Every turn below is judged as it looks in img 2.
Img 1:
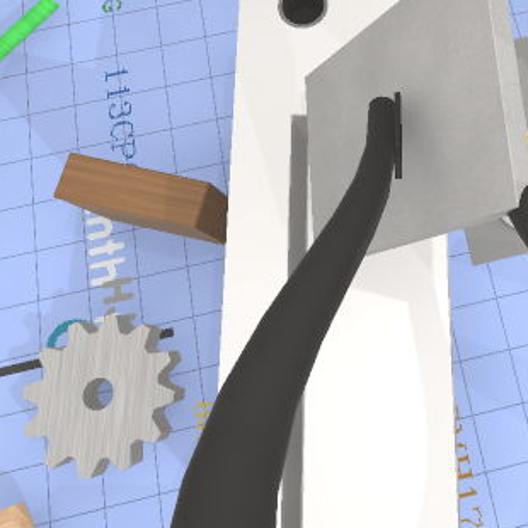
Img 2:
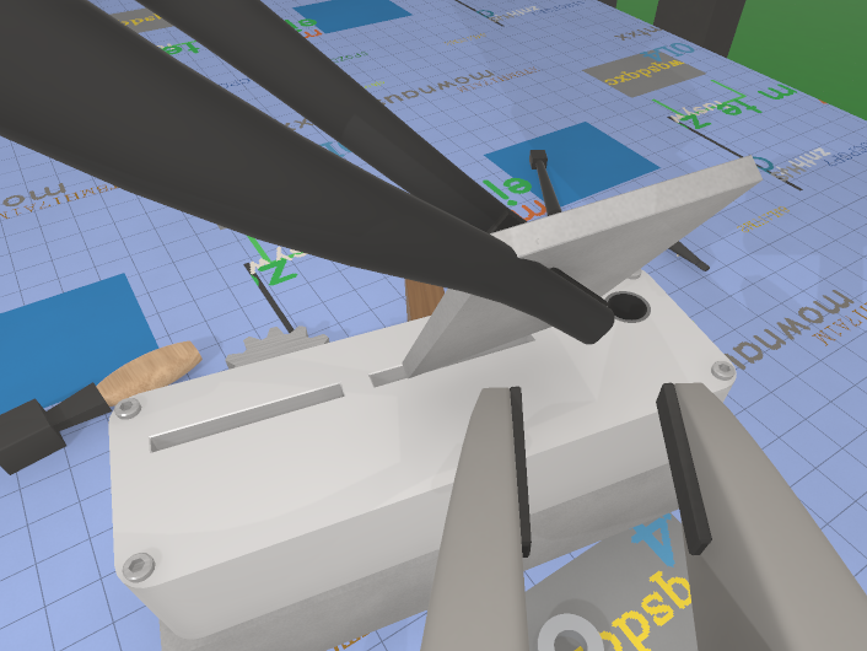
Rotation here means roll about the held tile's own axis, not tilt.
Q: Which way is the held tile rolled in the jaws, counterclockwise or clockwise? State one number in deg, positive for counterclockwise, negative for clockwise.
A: 4
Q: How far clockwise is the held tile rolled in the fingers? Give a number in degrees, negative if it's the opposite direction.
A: -4
